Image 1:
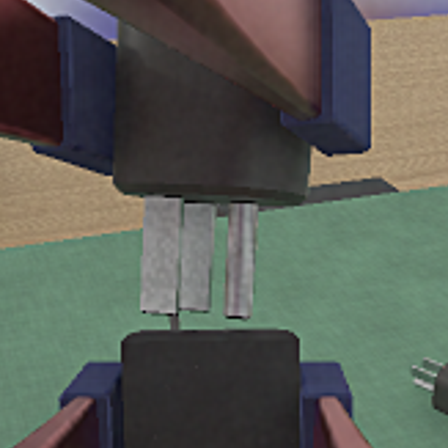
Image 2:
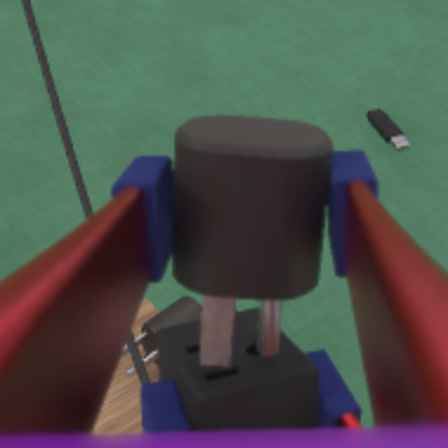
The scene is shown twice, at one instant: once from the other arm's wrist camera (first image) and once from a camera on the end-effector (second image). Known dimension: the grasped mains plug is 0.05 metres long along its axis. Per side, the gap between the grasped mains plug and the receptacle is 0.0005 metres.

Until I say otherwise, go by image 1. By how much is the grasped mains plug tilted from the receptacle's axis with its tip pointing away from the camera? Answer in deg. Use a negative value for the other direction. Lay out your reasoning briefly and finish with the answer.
Tip at (204,315)
30 mm back along its center line: (214,126)
If it were straight, that would be at (200,128)
The difference has a component of 3.2 px toward the camera
At about 1.39 px/mm, that's 3.2 / 1.39 = 2.3 mm
Its back end leans asin(2.3 / 30) = 4° that way, so its tip points away from the camera
Answer: 4

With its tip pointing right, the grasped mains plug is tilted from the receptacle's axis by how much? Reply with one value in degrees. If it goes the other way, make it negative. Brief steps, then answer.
Tip at (204,315)
30 mm back along its center line: (214,126)
If it were straight, that would be at (200,128)
The difference has a component of 13.6 px right
At about 6.23 px/mm, that's 13.6 / 6.23 = 2.2 mm
Its back end leans asin(2.2 / 30) = 4° that way, so its tip points left
Answer: -4

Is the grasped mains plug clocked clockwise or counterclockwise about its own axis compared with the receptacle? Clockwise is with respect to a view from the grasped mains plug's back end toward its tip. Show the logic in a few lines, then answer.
Across its tip, its midline runs from (160,311) to (250,319)
Matched to the receptacle, that would run from (155,312) to (253,318)
So it's rolled about 25° clockwise
Answer: clockwise

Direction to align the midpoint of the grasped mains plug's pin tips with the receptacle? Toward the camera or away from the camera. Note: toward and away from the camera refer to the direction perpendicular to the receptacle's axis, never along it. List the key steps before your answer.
Image 1: tip at (204,315), receptacle at (202,331)
Image 2: tip at (240,350), receptacle at (234,354)
Let g be the gap along the axis, d the offset away from image 1's camera, and s the offset to the right in image 1
s ≈ 0.5 mm
In image 1 it looks 2.6 mm out along the axis: 1.0 g + 0.02 d = 2.6
In image 2 it looks 0.7 mm out along the axis: 0.86 g + 0.48 d + 0.16 s = 0.7
Solving: g = 2.7 mm, d = -3.5 mm
Answer: away
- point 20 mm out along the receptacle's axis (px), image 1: (199,211)
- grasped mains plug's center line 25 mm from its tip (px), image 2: (247,247)
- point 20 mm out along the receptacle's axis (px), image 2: (230,272)
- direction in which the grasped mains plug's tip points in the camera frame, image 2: [-0.08, 0.93, 0.37]
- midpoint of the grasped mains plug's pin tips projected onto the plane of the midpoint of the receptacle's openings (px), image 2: (241,360)
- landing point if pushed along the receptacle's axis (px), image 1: (205,331)
